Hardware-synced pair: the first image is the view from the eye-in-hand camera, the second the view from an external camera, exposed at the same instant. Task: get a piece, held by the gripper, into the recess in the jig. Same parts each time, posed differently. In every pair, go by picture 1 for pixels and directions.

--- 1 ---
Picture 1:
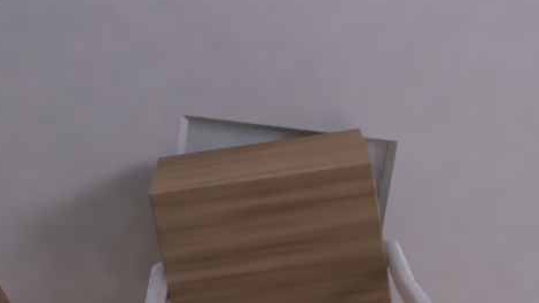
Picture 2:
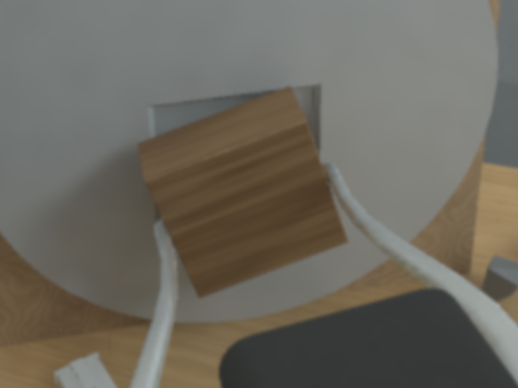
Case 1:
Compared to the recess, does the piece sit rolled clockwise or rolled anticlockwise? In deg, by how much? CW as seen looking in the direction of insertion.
Anticlockwise, 16.5°
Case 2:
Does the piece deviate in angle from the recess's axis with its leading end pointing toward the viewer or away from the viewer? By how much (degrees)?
Toward, 0.1°

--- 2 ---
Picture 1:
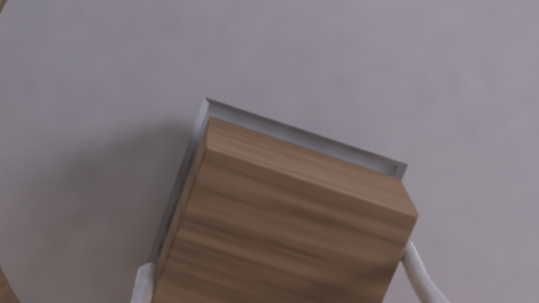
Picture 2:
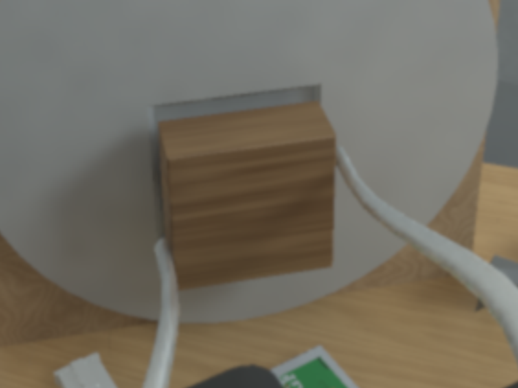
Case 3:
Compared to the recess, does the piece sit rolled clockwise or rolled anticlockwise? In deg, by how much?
0.0°
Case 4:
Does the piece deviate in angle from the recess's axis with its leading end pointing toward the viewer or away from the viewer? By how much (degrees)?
0.0°

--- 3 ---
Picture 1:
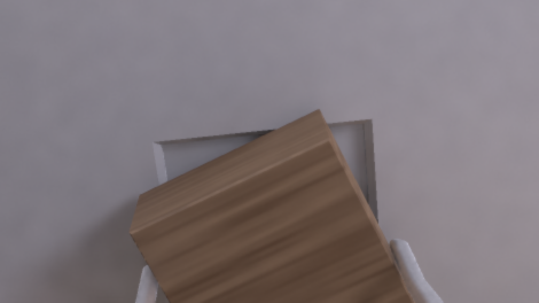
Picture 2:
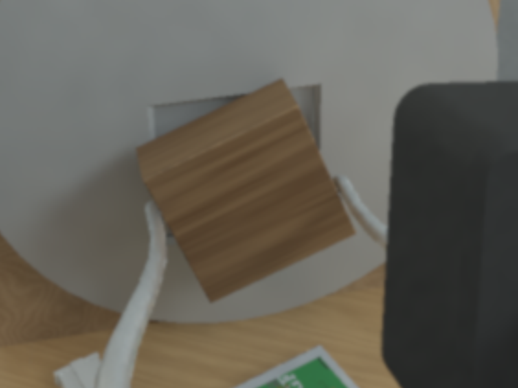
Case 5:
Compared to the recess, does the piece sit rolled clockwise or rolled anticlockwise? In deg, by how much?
Anticlockwise, 20.7°
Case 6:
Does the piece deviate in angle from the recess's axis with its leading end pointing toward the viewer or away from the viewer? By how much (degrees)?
Away, 6.0°

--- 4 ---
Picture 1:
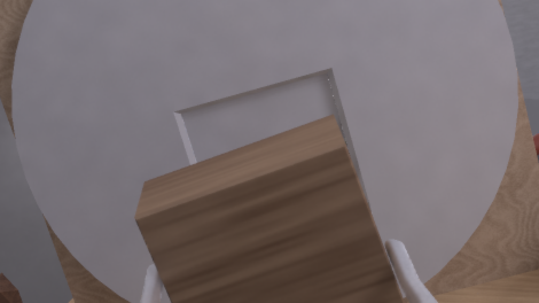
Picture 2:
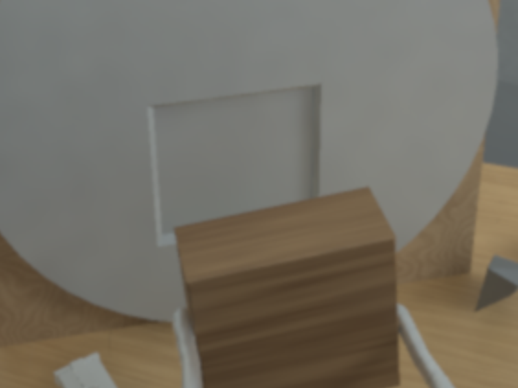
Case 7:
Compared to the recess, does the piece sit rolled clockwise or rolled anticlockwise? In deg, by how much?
Anticlockwise, 4.5°
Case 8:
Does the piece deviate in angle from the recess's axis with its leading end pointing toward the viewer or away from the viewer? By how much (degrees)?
0.0°

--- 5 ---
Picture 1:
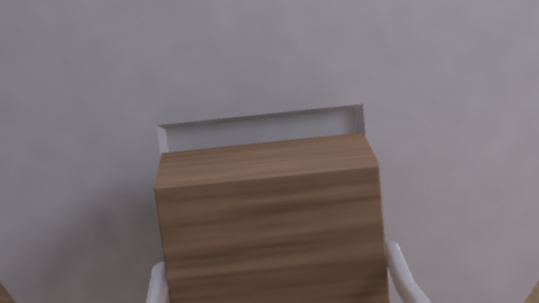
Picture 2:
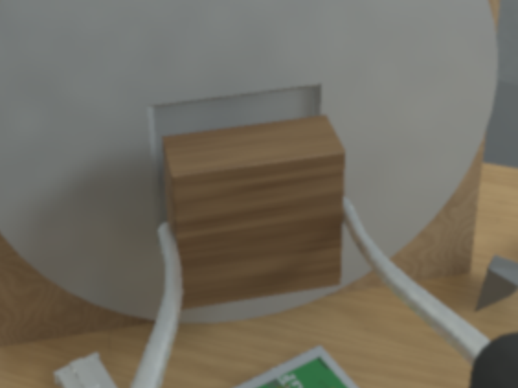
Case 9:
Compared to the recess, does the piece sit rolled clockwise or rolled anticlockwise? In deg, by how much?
0.0°
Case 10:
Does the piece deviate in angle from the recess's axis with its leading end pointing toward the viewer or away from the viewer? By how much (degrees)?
0.0°

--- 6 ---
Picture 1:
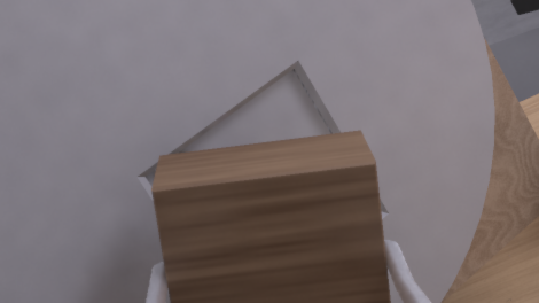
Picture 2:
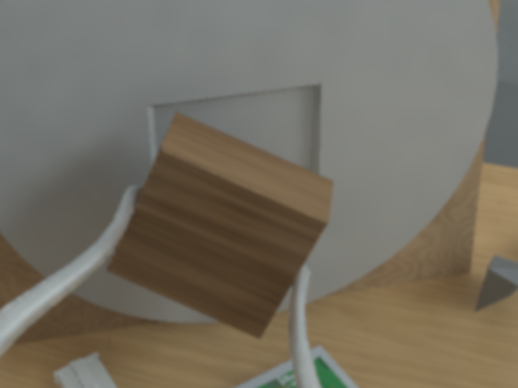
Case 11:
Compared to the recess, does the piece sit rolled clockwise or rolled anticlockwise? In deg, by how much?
Clockwise, 22.8°
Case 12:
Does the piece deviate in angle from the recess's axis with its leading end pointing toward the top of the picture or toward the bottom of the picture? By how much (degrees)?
Up, 10.4°
